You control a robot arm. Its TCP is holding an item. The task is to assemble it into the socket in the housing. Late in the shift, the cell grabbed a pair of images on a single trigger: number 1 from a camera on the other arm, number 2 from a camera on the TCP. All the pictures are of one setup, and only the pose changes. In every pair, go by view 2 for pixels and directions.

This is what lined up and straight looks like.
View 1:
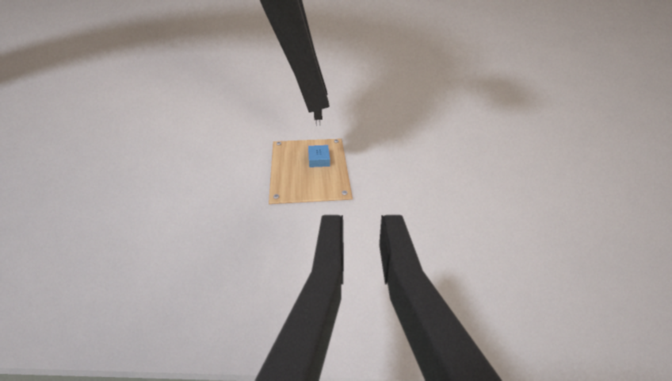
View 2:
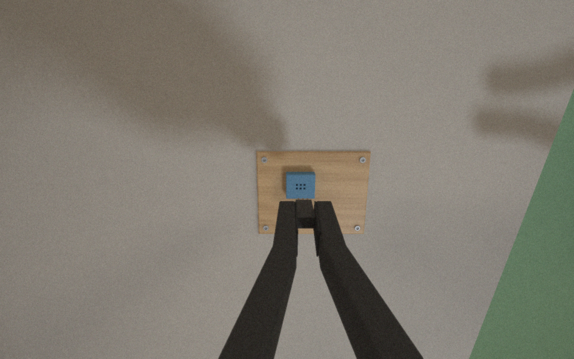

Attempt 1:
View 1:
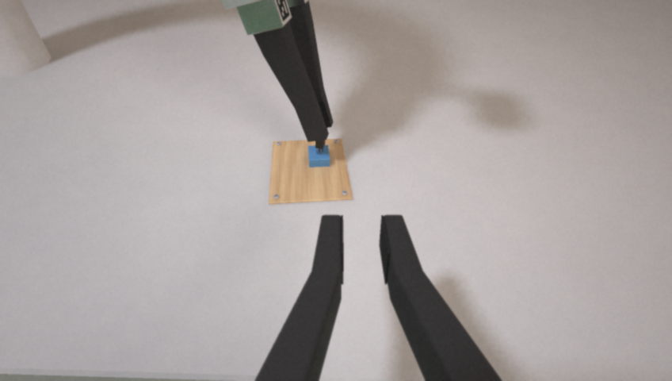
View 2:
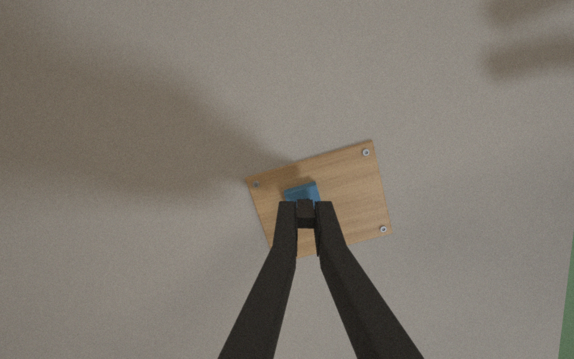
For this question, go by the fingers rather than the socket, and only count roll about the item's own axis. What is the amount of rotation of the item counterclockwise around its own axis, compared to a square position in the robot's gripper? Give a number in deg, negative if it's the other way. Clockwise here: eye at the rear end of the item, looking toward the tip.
0
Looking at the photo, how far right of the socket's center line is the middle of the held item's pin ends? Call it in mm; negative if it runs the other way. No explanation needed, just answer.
0.4
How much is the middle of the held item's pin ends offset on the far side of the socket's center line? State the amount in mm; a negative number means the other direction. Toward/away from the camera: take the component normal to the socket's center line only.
-1.5
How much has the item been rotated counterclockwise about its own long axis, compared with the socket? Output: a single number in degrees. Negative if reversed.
-17
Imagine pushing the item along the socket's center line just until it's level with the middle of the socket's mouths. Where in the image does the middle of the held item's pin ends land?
(304, 200)
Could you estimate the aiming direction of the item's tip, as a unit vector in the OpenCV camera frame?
[0.04, -0.28, 0.96]

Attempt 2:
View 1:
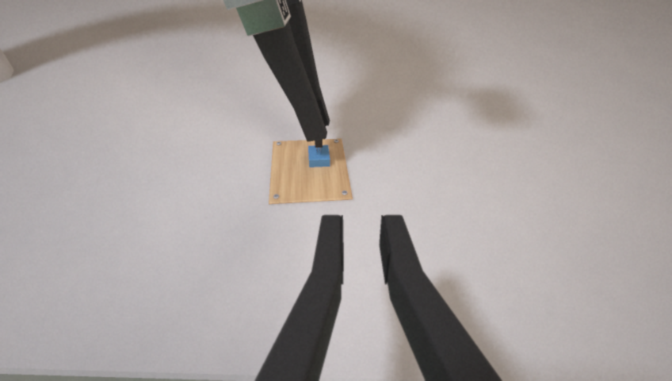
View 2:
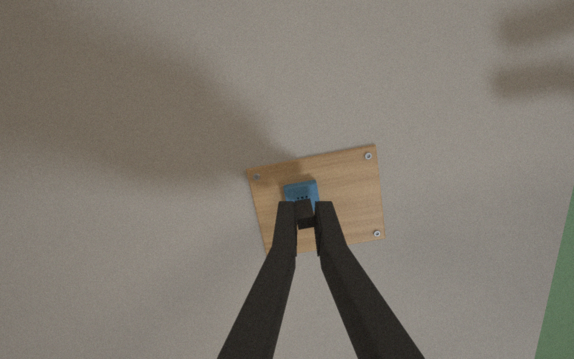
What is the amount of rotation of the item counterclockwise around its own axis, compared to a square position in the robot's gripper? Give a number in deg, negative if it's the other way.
11
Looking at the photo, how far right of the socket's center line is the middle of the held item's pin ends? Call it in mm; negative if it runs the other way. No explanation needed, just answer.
0.0
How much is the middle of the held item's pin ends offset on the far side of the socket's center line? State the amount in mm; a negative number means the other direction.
0.0
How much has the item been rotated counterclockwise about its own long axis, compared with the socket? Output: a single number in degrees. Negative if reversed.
0
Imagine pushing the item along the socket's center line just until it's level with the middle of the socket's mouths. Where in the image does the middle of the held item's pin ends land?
(302, 199)
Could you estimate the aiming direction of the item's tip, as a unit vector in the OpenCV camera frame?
[0.00, -0.28, 0.96]

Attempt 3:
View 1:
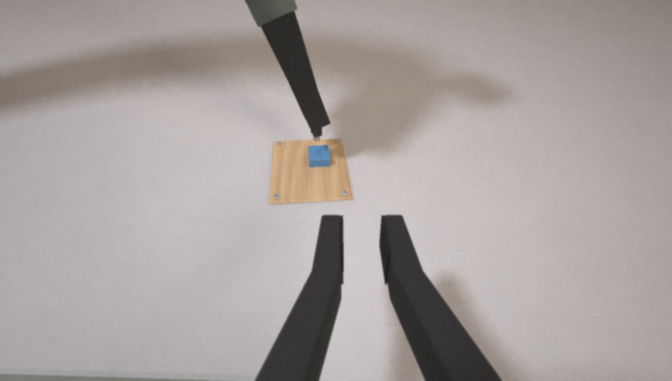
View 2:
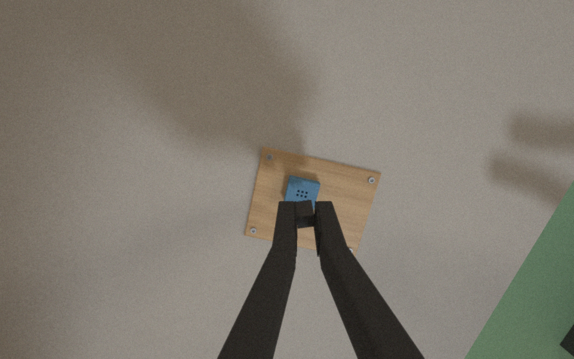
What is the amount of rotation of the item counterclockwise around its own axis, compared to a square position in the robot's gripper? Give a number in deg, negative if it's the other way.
9
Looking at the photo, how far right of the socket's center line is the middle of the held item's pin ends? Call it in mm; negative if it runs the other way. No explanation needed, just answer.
0.0
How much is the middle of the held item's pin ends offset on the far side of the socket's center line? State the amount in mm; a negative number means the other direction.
1.8
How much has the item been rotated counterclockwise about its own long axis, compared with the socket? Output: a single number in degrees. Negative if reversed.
22
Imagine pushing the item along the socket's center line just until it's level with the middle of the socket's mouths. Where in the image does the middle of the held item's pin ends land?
(302, 196)
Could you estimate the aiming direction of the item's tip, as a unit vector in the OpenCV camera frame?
[0.03, -0.22, 0.97]
